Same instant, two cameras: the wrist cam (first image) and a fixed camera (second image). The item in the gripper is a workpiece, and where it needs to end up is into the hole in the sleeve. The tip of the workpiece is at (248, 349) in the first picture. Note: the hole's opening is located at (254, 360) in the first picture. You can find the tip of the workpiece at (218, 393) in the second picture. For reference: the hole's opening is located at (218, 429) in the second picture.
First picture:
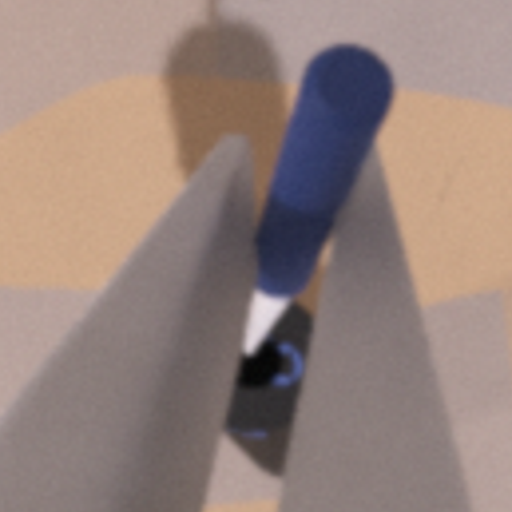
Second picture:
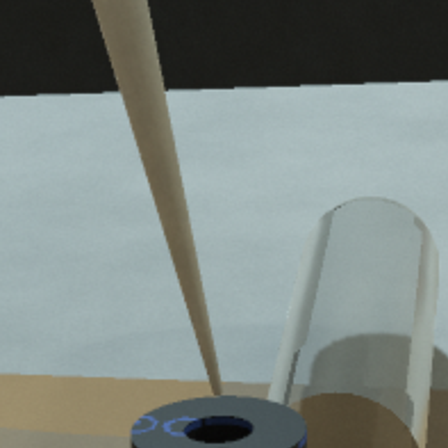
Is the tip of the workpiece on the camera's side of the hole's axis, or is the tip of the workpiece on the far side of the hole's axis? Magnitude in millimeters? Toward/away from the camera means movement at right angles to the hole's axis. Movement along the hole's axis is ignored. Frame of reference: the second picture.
0.6 mm to the camera's side
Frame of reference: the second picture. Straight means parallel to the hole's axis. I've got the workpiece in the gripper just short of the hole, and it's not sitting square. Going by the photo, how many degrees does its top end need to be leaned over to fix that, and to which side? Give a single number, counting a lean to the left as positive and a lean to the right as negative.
-11°
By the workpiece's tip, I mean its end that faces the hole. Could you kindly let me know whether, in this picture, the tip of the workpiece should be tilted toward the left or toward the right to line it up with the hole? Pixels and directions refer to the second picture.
The tip should be tilted toward the left.
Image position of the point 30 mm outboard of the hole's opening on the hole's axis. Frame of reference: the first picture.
(219, 309)
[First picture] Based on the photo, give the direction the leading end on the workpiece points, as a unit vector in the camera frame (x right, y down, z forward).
[-0.07, 0.25, 0.96]
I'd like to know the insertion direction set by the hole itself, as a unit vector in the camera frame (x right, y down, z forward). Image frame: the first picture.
[0.13, 0.26, 0.96]
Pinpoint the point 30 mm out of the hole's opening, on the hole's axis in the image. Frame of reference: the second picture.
(208, 149)
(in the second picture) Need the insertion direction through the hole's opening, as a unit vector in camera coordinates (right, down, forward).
[-0.01, 0.95, 0.32]
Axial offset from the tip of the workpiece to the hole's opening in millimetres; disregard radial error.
4.2 mm
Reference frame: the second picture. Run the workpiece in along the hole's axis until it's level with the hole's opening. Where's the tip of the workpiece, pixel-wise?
(219, 431)
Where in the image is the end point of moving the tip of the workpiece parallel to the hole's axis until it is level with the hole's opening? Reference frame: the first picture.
(253, 355)
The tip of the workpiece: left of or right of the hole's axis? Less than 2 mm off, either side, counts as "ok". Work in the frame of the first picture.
ok
